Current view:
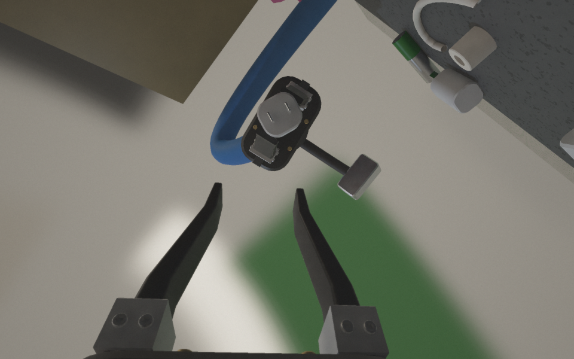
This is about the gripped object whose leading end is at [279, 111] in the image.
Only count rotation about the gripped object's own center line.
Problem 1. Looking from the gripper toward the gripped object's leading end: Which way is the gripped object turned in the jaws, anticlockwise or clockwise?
anticlockwise
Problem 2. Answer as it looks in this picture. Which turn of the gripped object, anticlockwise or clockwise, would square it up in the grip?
anticlockwise
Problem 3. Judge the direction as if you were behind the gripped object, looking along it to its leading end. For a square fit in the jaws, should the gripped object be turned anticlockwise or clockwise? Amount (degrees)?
clockwise, 29°
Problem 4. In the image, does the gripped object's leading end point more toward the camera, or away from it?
toward
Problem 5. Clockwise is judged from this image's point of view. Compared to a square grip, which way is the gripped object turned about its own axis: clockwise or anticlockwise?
clockwise
